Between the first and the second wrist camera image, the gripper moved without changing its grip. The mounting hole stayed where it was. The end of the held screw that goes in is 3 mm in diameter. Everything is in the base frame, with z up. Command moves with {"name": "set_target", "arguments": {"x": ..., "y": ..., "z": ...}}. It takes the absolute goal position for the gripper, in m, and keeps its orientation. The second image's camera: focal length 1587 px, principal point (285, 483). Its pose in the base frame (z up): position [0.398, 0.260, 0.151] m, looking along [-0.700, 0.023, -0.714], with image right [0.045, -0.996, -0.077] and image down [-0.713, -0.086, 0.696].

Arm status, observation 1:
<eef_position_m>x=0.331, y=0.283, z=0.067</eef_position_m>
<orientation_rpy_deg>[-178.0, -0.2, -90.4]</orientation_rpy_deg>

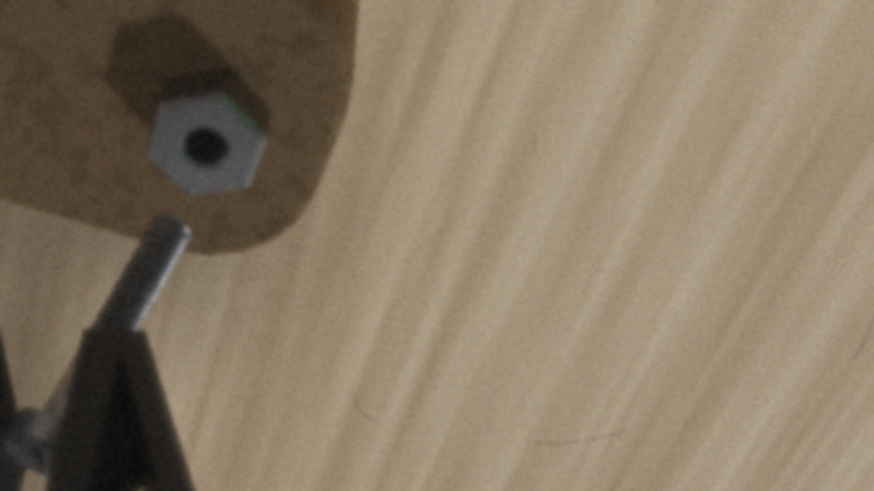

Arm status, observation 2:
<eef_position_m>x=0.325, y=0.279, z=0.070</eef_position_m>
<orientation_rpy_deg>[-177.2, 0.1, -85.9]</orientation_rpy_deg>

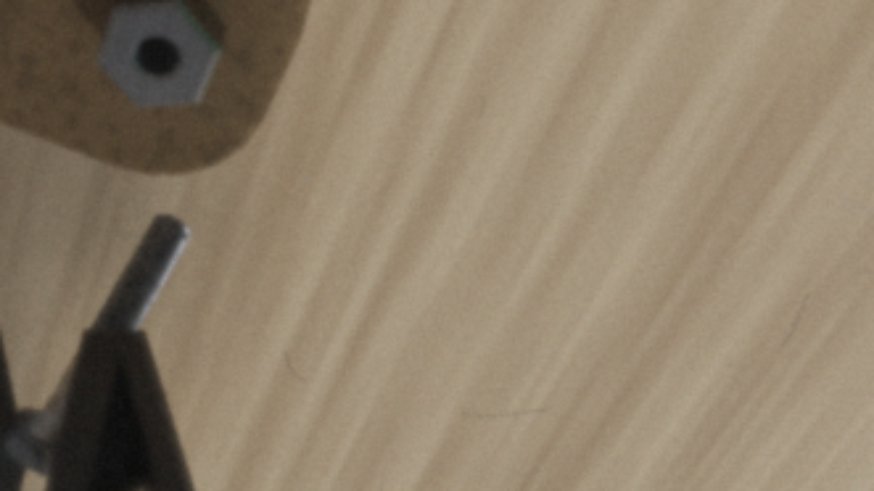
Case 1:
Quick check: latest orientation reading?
[-177.2, 0.1, -85.9]
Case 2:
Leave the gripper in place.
{"name": "set_target", "arguments": {"x": 0.325, "y": 0.279, "z": 0.070}}
